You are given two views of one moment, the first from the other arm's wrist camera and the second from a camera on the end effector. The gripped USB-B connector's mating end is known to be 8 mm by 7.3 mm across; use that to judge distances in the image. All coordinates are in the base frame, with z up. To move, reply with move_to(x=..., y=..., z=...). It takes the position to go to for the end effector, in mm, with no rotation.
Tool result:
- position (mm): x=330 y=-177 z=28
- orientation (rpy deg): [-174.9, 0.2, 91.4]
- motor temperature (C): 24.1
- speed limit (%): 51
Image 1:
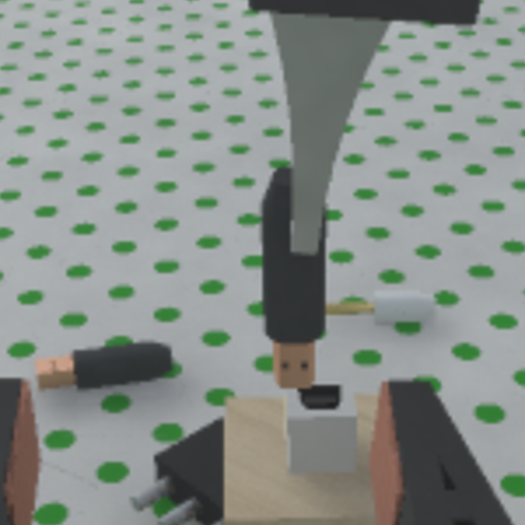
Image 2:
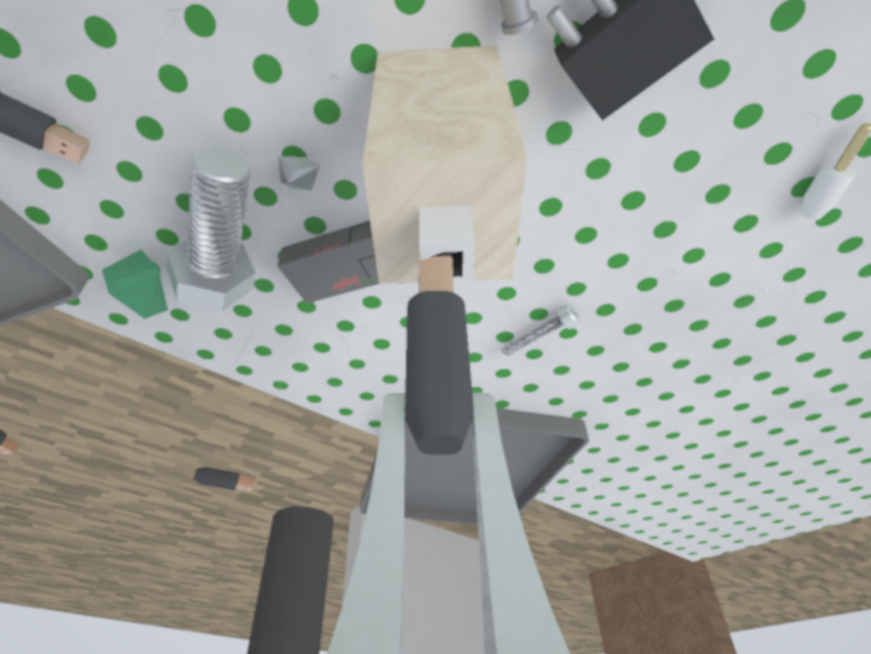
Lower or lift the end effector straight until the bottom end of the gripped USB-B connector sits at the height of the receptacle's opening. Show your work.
Now at x=330 y=-177 z=28
Move by x=0 y=0 z=-7
x: 330 + 0 = 330
y: -177 + 0 = -177
z: 28 - 7 = 21
Answer: move_to(x=330, y=-177, z=21)
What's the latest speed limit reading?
51%
